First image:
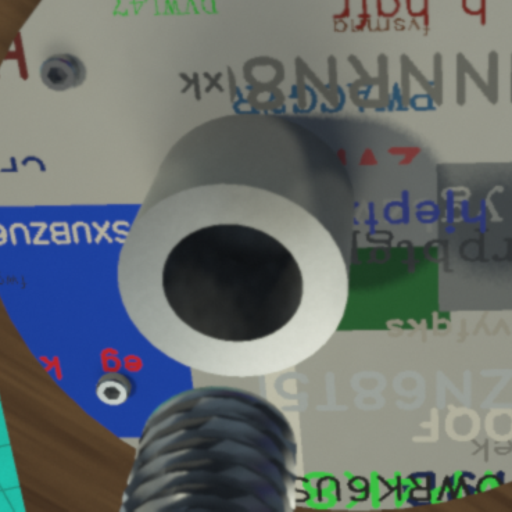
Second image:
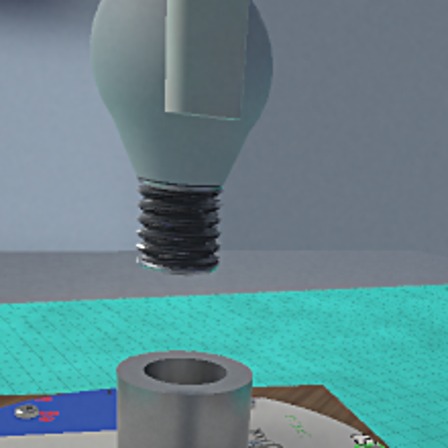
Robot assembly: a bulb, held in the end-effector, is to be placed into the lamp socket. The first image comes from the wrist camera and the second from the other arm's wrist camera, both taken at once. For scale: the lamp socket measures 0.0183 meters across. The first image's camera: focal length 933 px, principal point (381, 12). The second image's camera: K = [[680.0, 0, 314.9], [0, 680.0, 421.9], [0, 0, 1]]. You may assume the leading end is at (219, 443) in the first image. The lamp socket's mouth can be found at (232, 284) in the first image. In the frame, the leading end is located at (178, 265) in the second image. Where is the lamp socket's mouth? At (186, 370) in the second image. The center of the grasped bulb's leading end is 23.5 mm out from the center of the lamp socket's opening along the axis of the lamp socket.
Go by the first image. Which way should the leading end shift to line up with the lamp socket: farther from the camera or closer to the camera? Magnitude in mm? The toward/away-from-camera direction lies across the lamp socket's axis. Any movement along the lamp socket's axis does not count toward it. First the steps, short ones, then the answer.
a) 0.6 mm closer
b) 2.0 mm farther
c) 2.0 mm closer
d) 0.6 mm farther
The first image: leading end at (219, 443), lamp socket at (232, 284)
The second image: leading end at (178, 265), lamp socket at (186, 370)
Let g be the gap along the axis, d the offset away from the first image's camera, and s the offset to the right in the first image
s ≈ 3.0 mm
In the first image it looks 16.0 mm out along the axis: 0.62 g + 0.79 d - 0.02 s = 16.0
In the second image it looks 21.3 mm out along the axis: 0.95 g + 0.03 d - 0.32 s = 21.3
Solving: g = 23.4 mm, d = 2.0 mm
Answer: c
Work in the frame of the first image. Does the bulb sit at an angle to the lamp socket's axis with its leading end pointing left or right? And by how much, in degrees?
Left, 3 degrees
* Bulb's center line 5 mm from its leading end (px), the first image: (213, 482)
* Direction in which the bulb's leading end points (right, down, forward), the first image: [-0.03, -0.36, 0.93]
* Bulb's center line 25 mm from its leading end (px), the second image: (181, 133)
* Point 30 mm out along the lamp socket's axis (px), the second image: (190, 231)
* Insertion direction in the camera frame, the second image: [-0.10, 0.92, 0.38]
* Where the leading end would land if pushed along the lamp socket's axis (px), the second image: (175, 374)
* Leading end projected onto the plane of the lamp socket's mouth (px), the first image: (252, 301)
